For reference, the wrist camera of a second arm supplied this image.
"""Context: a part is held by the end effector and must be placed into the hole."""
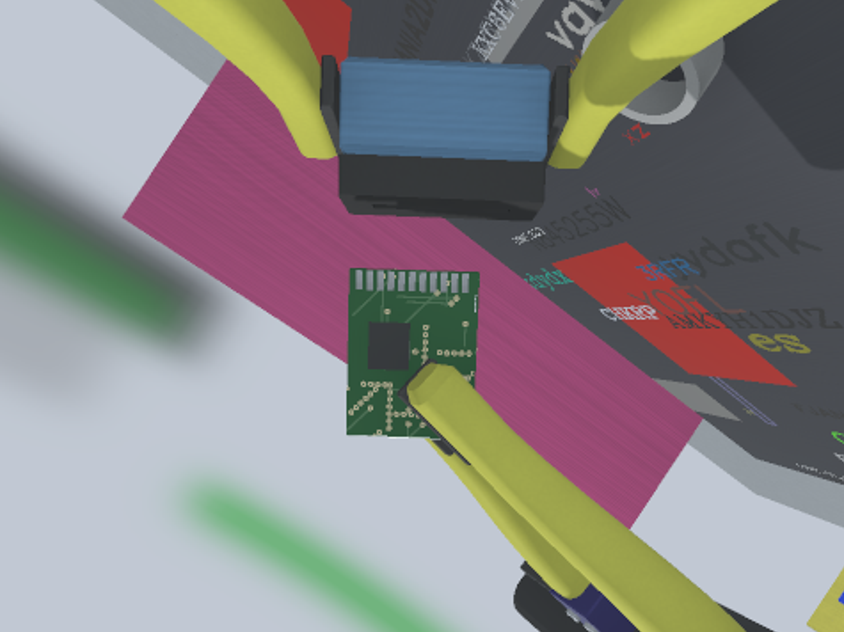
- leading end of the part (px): (414, 270)
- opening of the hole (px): (441, 208)
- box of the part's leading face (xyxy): [349, 267, 479, 273]
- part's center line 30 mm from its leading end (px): (409, 427)
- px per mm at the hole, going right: 5.2
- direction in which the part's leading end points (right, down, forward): [0.04, -0.99, -0.10]
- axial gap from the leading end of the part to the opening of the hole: 12.0 mm
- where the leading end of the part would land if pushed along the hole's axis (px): (416, 205)

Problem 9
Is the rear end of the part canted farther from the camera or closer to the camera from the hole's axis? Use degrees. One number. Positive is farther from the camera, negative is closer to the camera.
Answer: 0

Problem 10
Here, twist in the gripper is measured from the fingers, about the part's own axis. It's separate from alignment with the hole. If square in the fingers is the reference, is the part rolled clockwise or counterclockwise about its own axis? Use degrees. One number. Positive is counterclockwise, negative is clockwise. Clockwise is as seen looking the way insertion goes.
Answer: +25

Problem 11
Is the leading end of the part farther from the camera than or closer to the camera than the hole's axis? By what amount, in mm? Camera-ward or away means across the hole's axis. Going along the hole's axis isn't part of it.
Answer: closer, 1.8 mm

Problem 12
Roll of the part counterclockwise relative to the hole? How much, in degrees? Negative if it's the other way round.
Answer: +3

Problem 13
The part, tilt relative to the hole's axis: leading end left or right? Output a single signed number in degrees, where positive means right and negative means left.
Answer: 0

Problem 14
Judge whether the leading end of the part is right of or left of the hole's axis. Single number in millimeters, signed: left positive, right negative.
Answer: +4.6

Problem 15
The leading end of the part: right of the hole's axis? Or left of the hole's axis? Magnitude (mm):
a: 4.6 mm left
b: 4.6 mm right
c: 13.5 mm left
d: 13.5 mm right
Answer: a
